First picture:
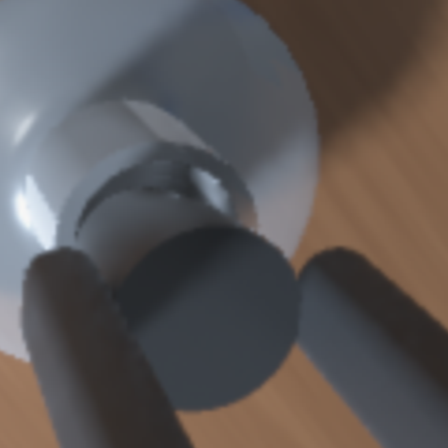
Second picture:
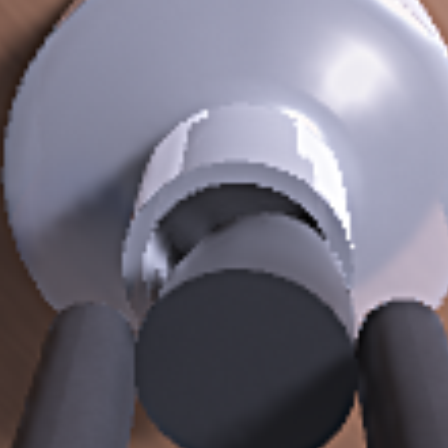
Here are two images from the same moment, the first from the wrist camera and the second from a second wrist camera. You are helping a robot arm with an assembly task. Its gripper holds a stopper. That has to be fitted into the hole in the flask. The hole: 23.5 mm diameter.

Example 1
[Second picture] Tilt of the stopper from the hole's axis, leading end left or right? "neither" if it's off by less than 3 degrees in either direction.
right
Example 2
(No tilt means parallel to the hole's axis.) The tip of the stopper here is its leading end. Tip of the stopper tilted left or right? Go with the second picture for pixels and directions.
Right
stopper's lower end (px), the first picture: [138, 251]
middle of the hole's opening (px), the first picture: [156, 240]
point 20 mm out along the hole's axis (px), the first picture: [201, 297]
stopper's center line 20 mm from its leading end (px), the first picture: [197, 311]
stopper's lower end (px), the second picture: [266, 283]
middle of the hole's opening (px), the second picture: [237, 270]
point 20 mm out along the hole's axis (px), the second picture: [232, 345]
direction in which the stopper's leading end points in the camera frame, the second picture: [0.09, -0.39, 0.92]
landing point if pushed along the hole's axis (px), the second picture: [266, 269]
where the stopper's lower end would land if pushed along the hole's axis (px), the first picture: [131, 241]
